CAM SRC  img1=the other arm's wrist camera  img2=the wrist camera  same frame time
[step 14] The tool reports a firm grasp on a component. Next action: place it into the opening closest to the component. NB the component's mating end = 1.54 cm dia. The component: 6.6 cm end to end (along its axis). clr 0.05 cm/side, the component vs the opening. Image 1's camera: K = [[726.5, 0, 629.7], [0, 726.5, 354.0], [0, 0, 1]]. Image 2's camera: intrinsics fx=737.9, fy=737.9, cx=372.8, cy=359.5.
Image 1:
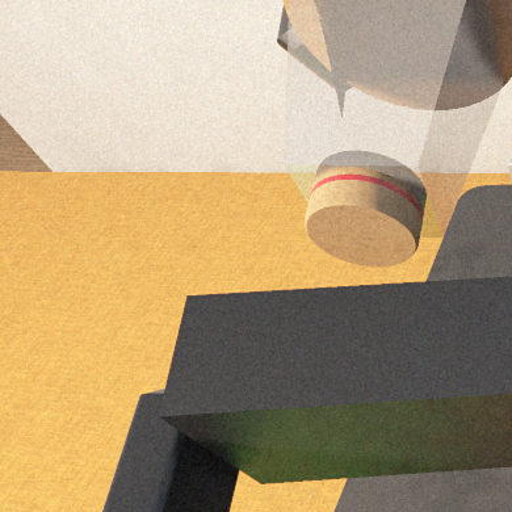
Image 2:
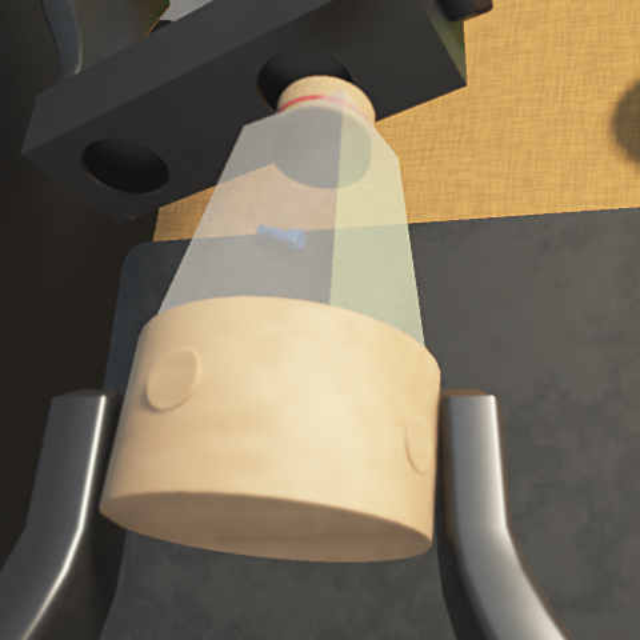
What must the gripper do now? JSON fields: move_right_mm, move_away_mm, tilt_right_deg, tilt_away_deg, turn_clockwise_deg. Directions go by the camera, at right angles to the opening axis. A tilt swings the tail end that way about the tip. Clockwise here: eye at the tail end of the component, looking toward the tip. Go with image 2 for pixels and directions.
{"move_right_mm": -3.7, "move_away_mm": 8.8, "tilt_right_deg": 4, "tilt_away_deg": -3, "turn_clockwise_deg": 0}
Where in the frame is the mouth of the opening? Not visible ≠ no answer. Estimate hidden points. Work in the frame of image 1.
(423, 333)
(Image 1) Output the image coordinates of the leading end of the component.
(362, 238)
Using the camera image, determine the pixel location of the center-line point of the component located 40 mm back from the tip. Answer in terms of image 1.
(403, 41)
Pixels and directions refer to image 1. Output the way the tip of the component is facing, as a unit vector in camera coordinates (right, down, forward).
[0.00, 0.89, -0.45]
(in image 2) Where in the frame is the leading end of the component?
(326, 111)
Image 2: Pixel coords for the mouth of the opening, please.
(305, 90)
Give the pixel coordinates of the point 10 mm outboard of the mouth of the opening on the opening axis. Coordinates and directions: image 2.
(302, 133)
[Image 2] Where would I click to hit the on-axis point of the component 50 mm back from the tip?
(286, 407)
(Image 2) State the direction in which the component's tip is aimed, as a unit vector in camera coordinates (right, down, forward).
[0.08, -0.91, 0.41]
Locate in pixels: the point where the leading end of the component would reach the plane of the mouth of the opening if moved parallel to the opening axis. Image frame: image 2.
(329, 52)
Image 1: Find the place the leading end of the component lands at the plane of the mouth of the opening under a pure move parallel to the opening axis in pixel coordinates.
(352, 319)
